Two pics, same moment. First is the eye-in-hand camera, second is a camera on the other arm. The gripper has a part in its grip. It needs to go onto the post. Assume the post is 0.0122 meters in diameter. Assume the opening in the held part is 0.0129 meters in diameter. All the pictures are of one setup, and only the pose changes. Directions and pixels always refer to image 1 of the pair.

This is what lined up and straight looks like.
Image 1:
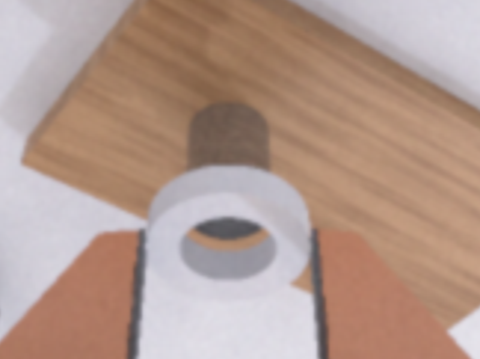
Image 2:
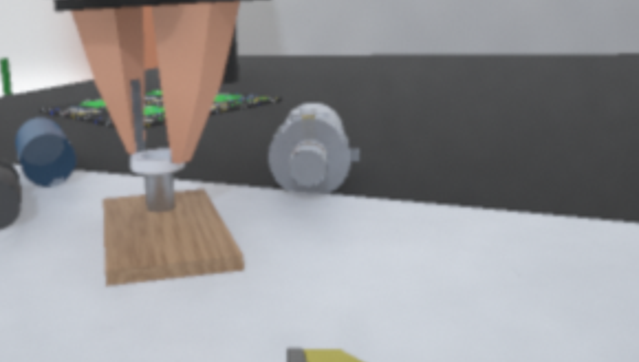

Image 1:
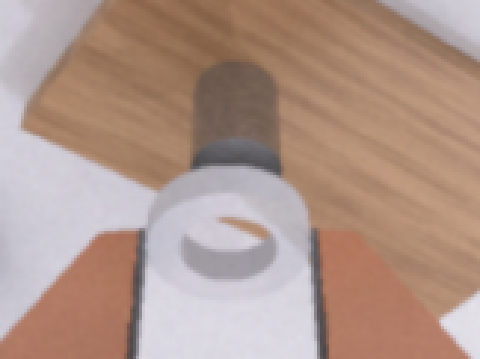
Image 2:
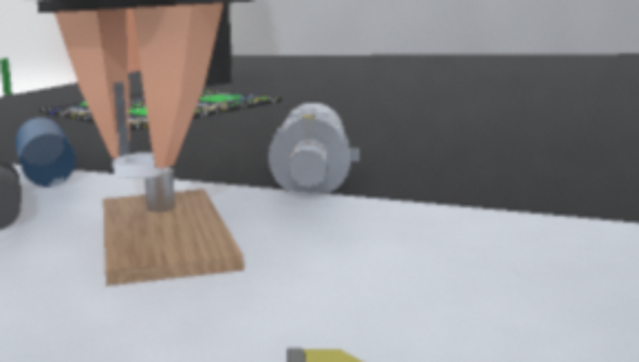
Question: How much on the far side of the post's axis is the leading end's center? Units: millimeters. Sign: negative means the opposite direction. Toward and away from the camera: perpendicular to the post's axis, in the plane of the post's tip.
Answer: 8
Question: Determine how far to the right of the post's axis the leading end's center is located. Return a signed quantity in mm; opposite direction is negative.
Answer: -1
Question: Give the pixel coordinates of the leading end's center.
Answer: (228, 220)
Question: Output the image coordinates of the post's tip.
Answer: (235, 172)
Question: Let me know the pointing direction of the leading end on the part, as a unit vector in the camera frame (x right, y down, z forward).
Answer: [0.00, -0.63, 0.78]

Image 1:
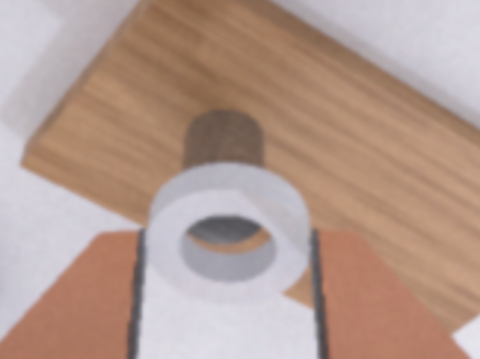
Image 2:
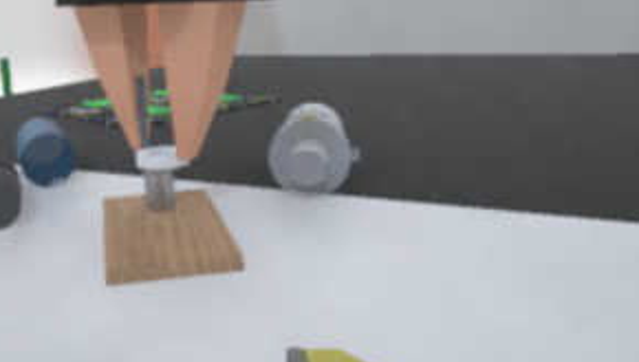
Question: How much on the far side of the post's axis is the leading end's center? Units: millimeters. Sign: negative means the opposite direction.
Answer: -2
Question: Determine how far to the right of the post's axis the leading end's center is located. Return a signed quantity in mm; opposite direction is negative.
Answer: 1
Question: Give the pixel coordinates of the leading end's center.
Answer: (229, 221)
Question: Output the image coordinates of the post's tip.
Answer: (221, 215)
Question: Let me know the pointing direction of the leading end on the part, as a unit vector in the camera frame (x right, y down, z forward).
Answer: [0.04, -0.59, 0.81]

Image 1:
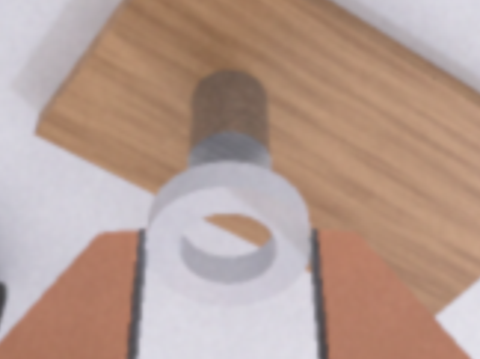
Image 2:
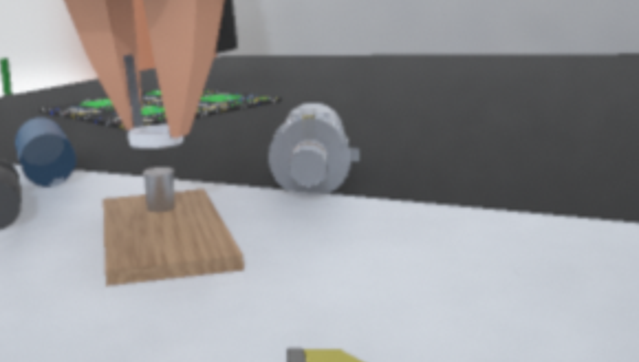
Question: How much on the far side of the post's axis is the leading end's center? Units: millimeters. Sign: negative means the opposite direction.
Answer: 0
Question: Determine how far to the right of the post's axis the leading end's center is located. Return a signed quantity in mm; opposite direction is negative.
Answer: 0
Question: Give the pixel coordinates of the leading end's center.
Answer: (228, 222)
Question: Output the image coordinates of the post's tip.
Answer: (229, 164)
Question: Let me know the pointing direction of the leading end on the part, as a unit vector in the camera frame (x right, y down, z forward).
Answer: [0.01, -0.56, 0.83]

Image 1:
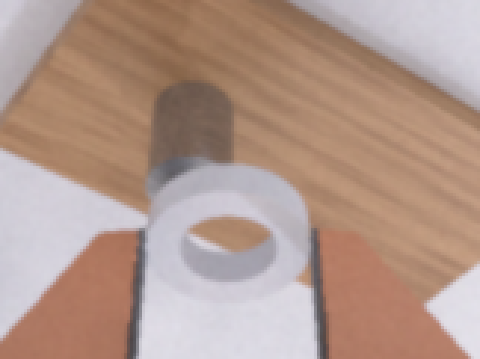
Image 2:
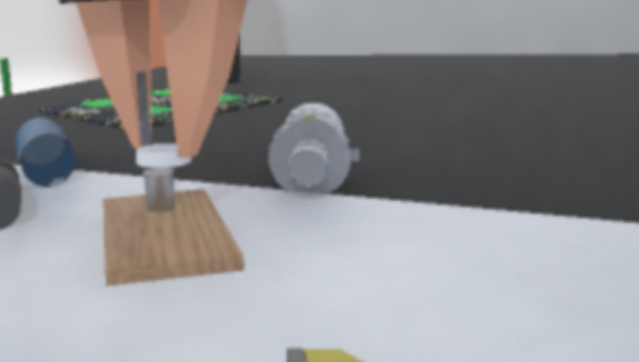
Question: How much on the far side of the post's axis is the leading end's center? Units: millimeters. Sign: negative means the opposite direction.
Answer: 1
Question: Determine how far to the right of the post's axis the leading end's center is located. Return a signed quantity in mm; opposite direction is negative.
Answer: 5
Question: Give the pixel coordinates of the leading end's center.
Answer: (228, 220)
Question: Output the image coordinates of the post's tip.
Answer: (189, 187)
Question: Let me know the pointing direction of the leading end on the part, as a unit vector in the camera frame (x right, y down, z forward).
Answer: [0.00, -0.60, 0.80]

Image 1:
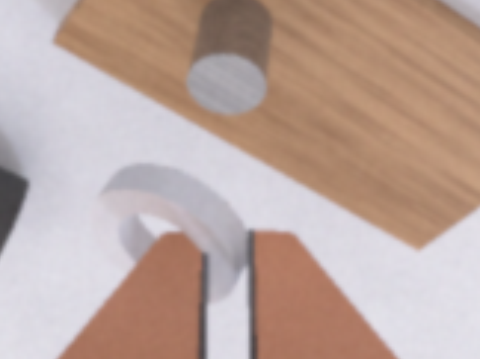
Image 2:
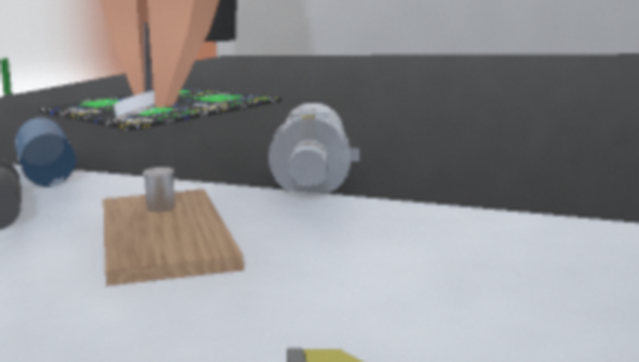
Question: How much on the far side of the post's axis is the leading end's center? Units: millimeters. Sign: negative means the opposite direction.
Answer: 3
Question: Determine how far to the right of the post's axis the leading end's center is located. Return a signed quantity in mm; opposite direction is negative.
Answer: -3
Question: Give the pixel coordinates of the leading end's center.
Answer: (178, 221)
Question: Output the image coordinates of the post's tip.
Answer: (226, 85)
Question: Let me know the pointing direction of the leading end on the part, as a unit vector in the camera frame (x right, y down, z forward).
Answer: [0.41, -0.60, 0.68]
